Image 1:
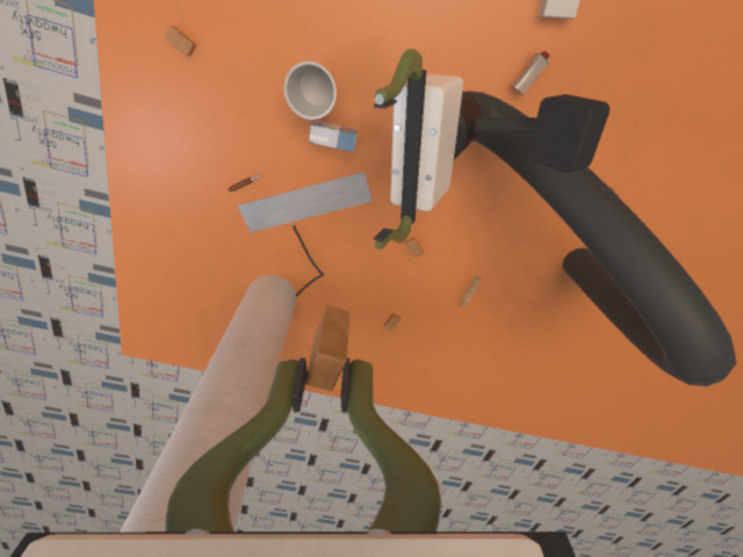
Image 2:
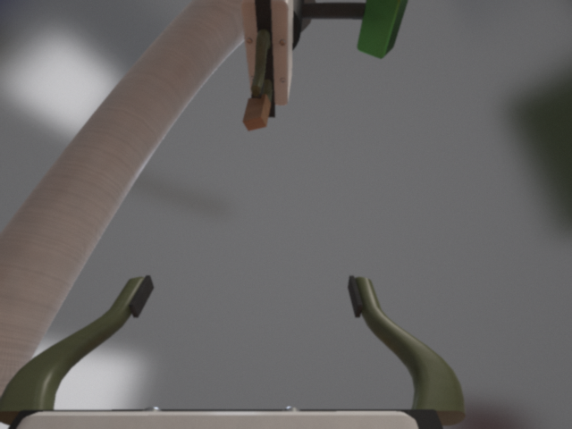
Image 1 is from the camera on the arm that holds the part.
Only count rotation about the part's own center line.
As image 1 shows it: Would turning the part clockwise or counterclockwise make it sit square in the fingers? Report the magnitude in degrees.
counterclockwise, 21.0 deg

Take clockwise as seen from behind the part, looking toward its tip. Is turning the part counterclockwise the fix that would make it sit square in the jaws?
yes

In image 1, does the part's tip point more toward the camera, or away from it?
away
